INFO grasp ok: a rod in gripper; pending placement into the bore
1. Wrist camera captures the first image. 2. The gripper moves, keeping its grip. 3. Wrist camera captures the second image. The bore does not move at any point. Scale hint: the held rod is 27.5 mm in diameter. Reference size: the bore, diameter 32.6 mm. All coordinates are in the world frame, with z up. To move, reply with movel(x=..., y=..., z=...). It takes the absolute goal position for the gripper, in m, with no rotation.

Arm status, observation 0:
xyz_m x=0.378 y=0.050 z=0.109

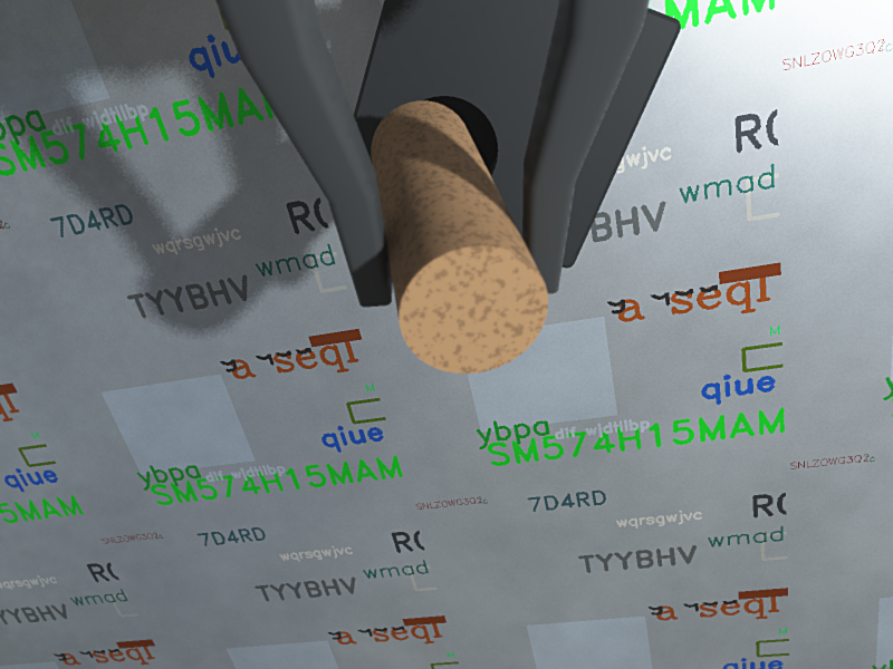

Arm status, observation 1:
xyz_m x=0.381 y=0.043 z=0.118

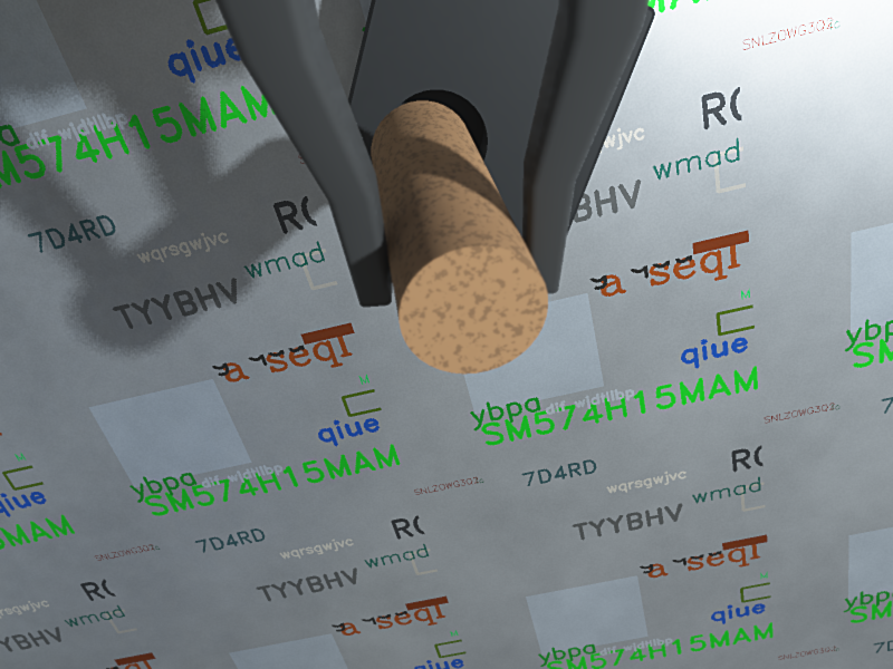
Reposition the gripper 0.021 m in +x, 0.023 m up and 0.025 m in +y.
movel(x=0.402, y=0.068, z=0.141)
